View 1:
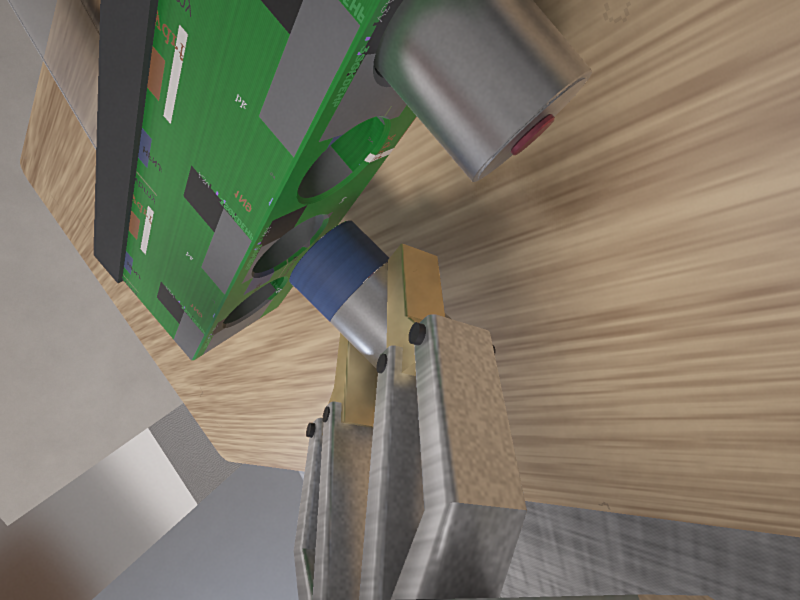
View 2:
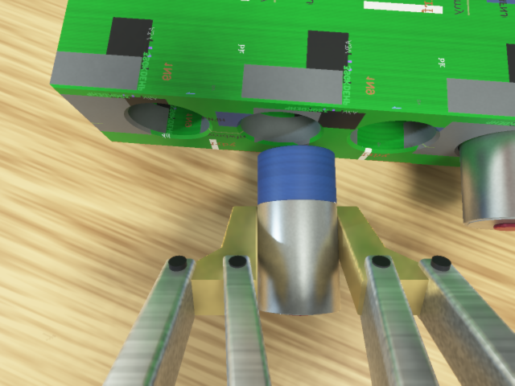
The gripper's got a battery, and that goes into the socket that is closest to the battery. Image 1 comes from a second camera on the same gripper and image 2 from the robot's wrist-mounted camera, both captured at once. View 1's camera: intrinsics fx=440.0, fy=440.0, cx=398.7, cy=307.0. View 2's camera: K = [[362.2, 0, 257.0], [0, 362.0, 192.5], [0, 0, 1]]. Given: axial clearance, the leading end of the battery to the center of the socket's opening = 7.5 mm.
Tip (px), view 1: (321, 251)
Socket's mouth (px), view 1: (291, 246)
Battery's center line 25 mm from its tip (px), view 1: (380, 310)
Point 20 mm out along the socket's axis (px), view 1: (334, 297)
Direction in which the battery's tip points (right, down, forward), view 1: [-0.71, -0.70, 0.02]
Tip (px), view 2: (295, 156)
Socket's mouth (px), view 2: (279, 131)
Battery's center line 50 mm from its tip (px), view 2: (298, 309)
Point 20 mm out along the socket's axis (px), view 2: (276, 188)
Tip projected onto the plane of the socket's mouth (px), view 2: (296, 135)
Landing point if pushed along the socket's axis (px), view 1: (304, 232)
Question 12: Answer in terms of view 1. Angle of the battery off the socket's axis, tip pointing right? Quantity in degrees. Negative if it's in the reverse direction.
-5
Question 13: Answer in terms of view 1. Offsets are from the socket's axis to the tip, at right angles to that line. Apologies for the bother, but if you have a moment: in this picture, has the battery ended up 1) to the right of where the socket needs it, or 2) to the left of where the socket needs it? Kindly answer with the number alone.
1
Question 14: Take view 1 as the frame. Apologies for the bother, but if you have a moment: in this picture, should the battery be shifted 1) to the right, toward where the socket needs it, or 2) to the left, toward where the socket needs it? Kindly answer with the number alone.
2
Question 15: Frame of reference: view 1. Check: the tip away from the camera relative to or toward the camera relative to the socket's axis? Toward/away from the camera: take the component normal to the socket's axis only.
Toward
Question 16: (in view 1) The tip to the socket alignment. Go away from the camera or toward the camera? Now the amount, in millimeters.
Away, 3.0 mm
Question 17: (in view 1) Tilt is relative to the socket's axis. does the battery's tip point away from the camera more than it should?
yes
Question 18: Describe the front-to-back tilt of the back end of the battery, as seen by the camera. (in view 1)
Leaning toward the camera
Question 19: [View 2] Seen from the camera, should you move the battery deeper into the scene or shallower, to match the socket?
Shallower
